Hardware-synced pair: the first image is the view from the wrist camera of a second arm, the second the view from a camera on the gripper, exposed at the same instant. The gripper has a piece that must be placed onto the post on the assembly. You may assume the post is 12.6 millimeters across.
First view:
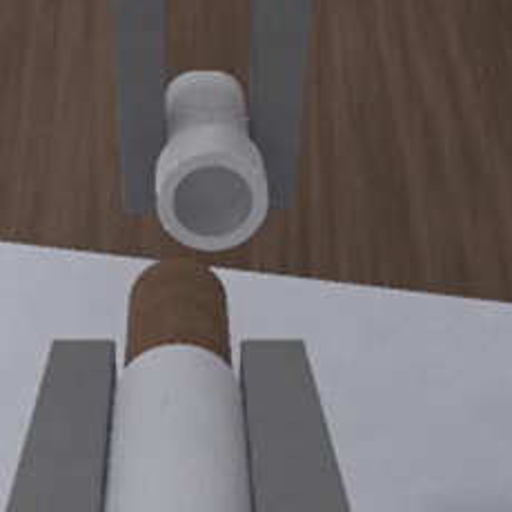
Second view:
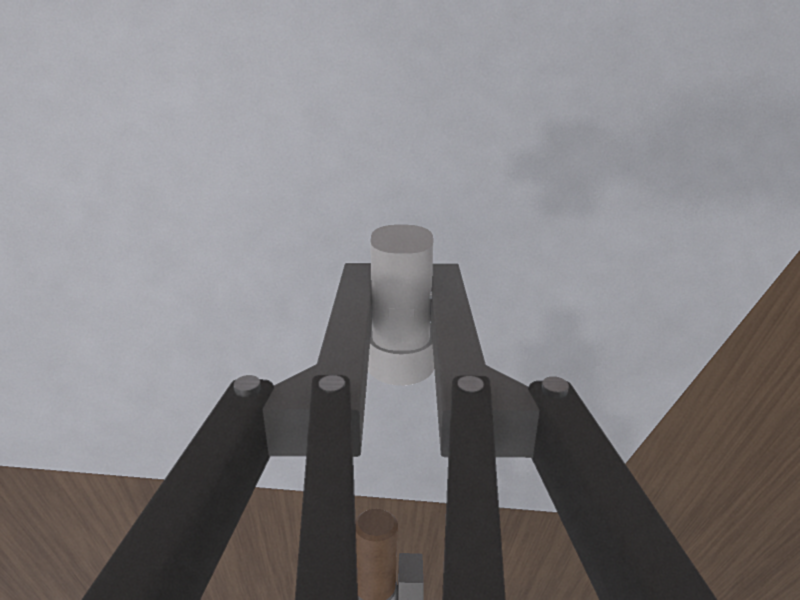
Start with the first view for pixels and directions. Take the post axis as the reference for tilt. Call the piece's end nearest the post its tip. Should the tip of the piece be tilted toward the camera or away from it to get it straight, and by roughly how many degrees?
Toward the camera, 6.5°
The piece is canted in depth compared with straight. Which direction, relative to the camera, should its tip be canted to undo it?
Toward the camera
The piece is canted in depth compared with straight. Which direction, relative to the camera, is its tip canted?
Away from the camera
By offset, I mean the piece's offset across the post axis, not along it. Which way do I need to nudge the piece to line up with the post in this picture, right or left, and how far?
Left, 5.4 mm
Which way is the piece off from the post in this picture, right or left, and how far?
Right, 5.4 mm
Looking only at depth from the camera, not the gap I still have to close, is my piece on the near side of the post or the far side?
It's on the far side.
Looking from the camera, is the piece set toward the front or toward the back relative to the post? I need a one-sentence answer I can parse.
It is set toward the back.
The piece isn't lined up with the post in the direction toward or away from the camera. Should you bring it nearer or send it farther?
Nearer
